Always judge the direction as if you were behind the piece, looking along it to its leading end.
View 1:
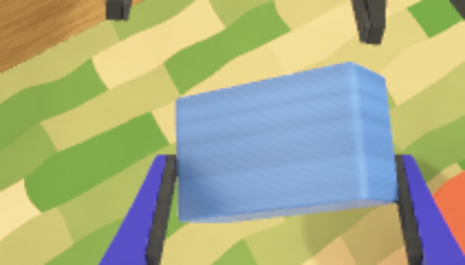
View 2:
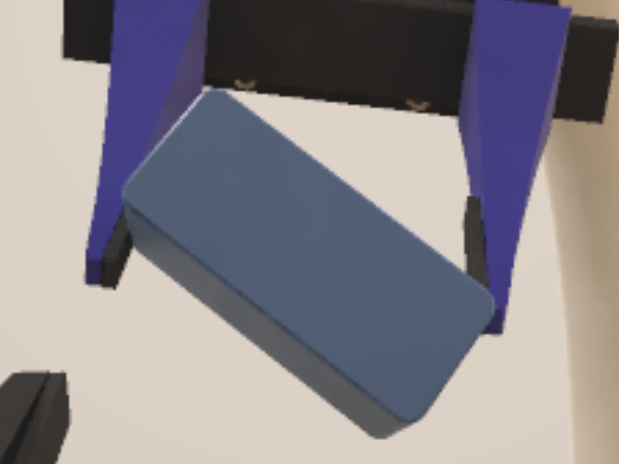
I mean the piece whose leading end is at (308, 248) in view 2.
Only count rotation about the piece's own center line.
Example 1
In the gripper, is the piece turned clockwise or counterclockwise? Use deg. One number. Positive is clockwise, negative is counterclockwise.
-30

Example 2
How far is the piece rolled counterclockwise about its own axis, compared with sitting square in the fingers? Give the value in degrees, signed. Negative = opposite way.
+30

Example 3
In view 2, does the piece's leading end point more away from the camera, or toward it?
toward
